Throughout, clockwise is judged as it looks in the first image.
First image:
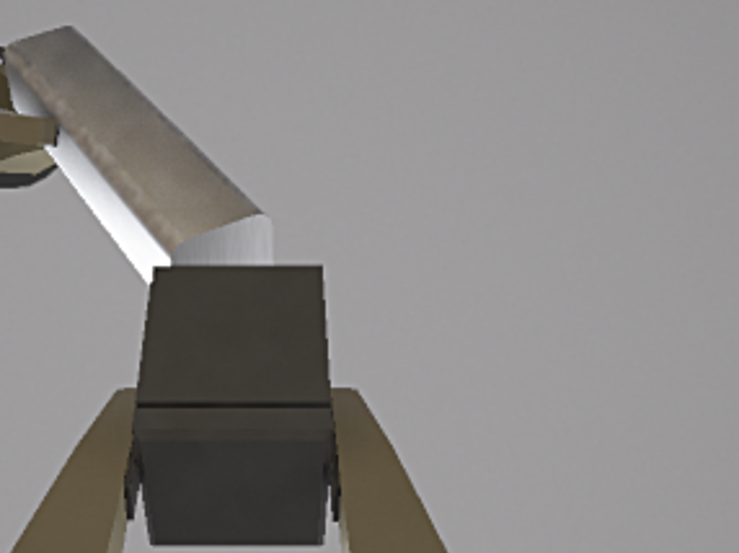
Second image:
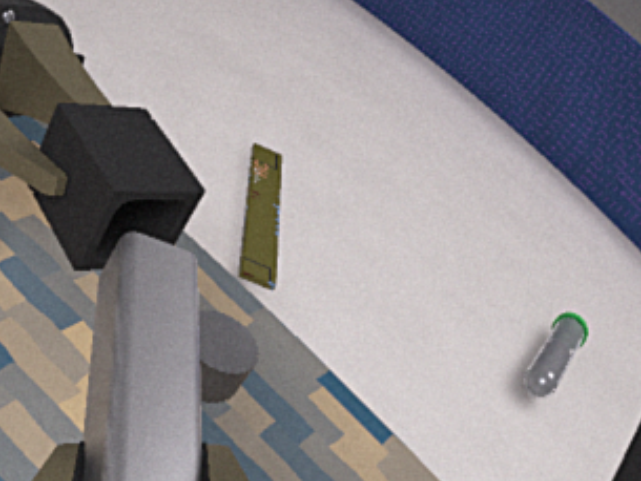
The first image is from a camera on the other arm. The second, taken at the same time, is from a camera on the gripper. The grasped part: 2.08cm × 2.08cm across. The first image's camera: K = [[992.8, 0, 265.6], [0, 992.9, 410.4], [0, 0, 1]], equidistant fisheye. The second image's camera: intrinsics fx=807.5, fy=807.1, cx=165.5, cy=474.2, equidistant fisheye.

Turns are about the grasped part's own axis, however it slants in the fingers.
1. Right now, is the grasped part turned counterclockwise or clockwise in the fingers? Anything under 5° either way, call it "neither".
counterclockwise
